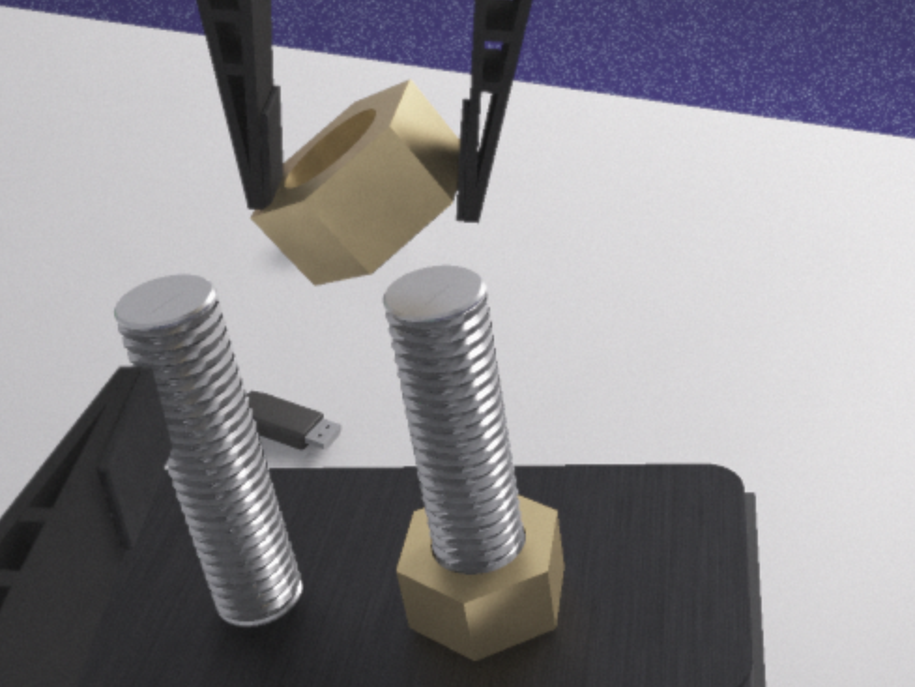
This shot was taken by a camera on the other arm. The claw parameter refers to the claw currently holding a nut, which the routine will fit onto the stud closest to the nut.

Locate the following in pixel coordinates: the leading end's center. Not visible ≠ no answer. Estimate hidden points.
(392, 219)
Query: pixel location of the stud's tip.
(433, 289)
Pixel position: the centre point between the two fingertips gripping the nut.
(368, 198)
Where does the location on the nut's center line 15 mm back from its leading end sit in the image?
(338, 156)
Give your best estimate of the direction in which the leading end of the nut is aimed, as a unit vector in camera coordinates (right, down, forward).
[0.58, 0.69, 0.45]
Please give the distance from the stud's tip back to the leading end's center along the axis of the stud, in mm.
14.4 mm
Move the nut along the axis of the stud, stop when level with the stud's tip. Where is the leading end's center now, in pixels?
(406, 287)
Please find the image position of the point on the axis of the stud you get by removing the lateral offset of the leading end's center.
(421, 220)
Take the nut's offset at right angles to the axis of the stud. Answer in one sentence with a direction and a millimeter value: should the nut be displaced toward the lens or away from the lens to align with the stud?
It should be displaced 2.5 mm toward the lens.
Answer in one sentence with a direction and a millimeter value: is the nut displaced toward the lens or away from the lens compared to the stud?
It is displaced 2.5 mm away from the lens.
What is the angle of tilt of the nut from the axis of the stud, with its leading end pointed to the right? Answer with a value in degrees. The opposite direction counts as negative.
29
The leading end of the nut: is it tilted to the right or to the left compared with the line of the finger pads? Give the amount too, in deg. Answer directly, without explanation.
right, 40°
